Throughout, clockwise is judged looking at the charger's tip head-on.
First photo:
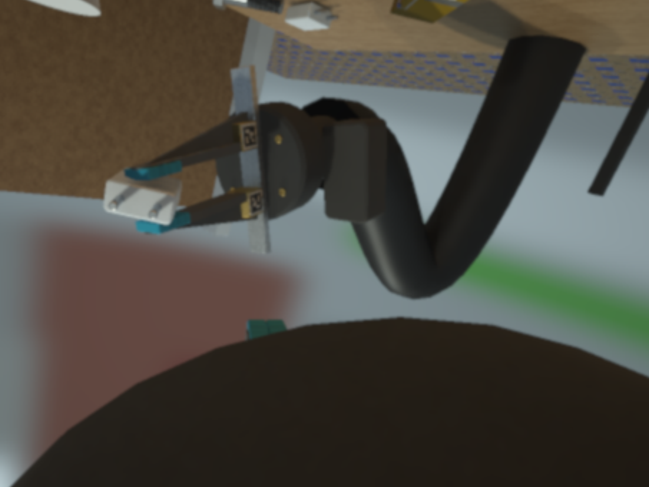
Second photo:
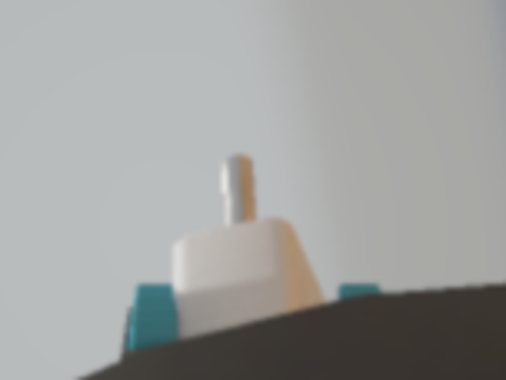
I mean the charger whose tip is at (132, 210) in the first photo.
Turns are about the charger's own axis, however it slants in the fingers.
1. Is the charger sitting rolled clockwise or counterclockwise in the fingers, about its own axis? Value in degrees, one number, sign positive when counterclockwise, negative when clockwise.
-20

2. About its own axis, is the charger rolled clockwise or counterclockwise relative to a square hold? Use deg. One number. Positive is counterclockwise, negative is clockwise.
-20

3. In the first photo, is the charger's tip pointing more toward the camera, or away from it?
Toward
